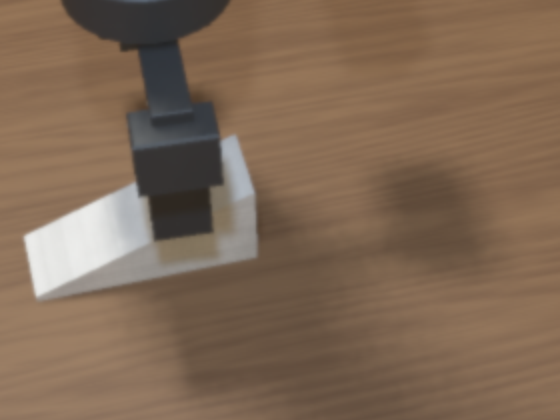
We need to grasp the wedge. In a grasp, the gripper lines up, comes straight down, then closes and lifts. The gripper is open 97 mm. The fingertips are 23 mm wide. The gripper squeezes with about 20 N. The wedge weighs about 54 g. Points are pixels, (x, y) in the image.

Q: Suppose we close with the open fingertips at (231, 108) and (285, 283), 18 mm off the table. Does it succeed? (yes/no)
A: yes
